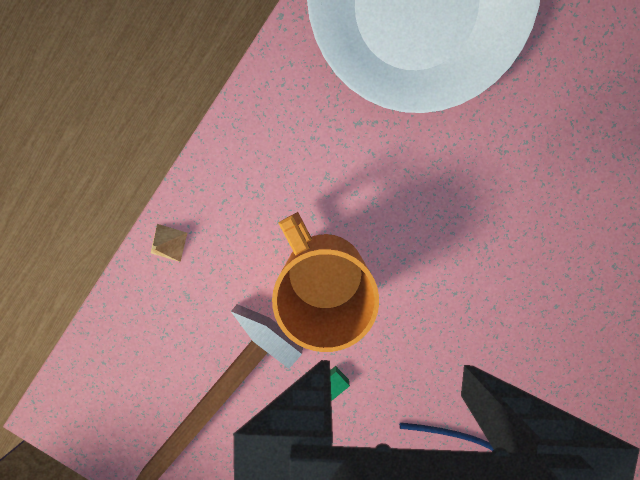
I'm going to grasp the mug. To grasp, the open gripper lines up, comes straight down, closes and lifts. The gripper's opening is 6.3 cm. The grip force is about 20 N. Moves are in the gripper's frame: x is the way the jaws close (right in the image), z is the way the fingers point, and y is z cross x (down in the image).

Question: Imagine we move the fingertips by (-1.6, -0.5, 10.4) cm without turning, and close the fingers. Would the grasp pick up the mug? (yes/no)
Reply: yes
